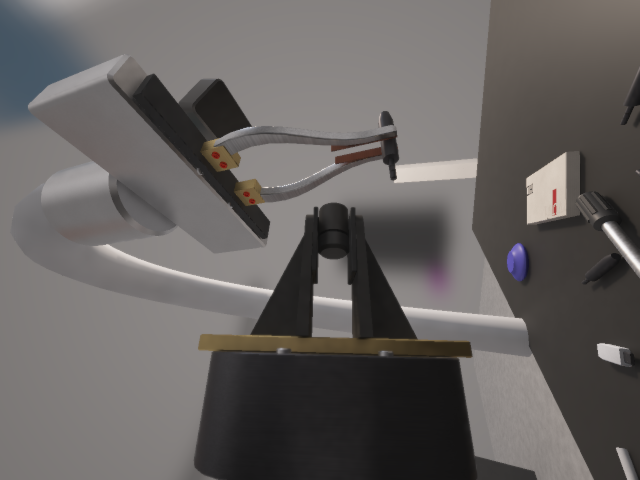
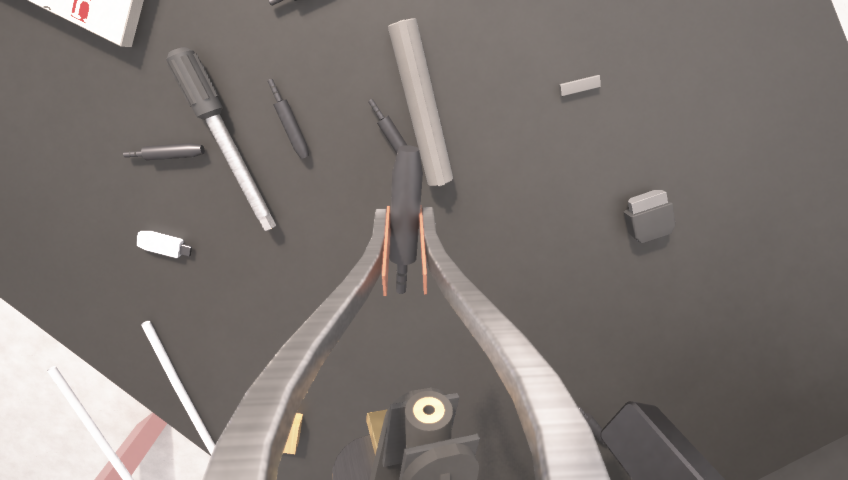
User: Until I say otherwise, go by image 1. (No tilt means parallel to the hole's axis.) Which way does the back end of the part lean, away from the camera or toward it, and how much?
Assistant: Toward the camera, 4 degrees.

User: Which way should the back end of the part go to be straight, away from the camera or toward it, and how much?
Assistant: Away from the camera, 4 degrees.

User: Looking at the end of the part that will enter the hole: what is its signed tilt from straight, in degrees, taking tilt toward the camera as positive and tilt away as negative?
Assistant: -4°

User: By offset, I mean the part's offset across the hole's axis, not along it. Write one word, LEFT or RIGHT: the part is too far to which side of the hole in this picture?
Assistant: RIGHT

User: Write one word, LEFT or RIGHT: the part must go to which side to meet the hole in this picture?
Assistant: LEFT
